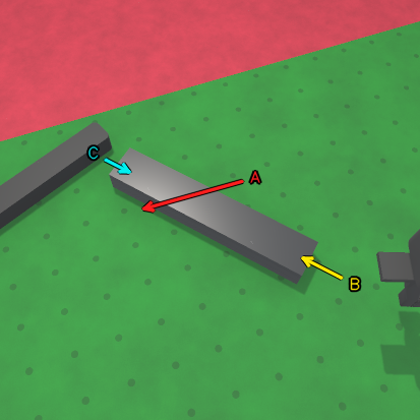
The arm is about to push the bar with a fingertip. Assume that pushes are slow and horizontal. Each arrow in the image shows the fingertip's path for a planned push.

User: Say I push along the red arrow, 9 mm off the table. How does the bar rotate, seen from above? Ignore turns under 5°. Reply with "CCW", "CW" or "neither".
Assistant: CCW
